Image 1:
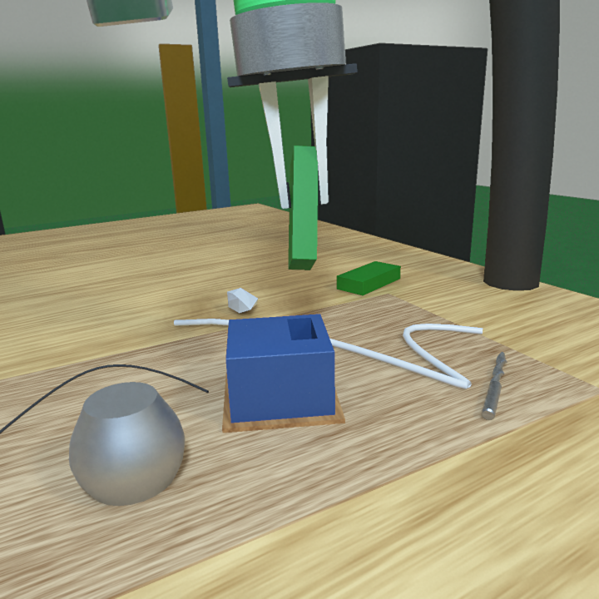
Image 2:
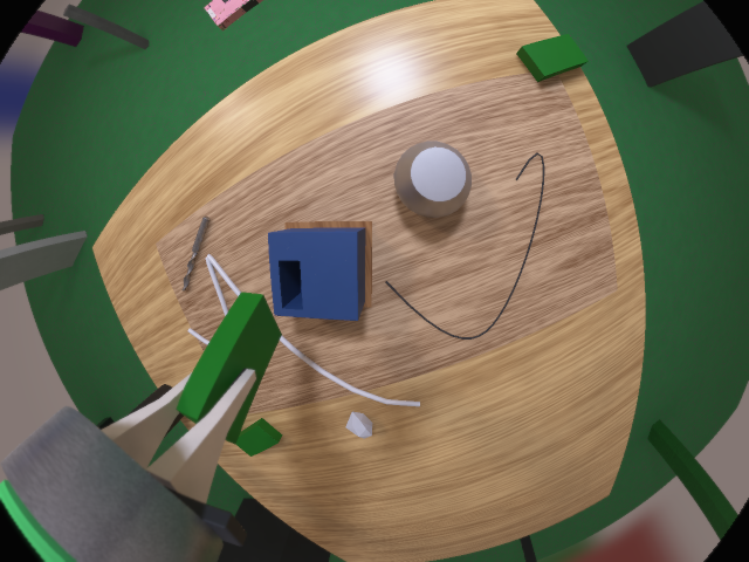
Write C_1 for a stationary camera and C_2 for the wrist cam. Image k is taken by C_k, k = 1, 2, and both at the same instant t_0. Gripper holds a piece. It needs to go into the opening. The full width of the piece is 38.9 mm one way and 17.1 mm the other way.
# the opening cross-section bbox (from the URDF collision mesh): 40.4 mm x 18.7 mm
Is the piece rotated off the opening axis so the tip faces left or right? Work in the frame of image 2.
right
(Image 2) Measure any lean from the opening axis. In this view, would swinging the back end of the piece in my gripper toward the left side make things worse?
Yes
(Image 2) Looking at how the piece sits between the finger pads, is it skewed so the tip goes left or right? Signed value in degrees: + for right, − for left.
8.3
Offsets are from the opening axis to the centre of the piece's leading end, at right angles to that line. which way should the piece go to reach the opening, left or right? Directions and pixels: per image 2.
right
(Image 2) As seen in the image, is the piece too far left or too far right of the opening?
Too far left
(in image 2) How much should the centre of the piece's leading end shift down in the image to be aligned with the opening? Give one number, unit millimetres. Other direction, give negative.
-6.5
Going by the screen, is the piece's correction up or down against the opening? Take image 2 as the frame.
The correction is up on the screen.
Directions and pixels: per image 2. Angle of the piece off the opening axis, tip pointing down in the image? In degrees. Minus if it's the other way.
-27.3
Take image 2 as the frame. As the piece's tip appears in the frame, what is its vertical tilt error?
Tip tilted up
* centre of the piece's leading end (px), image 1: (301, 264)
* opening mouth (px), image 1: (301, 328)
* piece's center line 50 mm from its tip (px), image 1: (302, 198)
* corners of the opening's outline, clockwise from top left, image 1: (287, 319), (310, 317), (317, 338), (291, 340)
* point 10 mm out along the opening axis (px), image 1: (301, 315)
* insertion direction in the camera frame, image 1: [0.03, 0.94, 0.34]
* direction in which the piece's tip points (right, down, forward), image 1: [-0.01, 0.99, -0.14]
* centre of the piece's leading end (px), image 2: (262, 314)
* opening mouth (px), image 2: (290, 285)
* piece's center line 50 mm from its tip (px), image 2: (228, 379)
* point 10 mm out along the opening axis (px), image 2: (285, 289)
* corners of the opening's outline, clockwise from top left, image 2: (278, 260), (300, 260), (303, 309), (282, 308)
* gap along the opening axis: 47.0 mm
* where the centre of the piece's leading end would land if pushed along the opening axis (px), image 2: (288, 293)
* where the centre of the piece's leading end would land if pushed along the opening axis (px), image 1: (303, 324)
